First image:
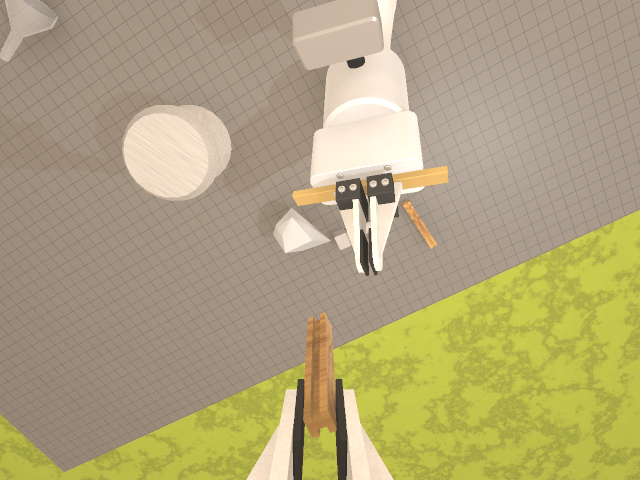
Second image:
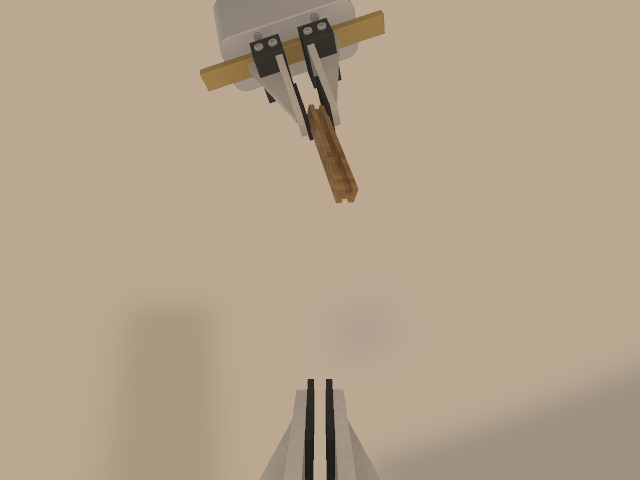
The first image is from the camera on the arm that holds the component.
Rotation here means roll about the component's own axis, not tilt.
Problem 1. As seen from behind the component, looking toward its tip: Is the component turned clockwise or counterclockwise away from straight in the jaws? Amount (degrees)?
counterclockwise, 22 degrees

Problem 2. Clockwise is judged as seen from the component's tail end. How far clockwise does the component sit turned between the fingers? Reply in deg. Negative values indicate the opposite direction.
-22
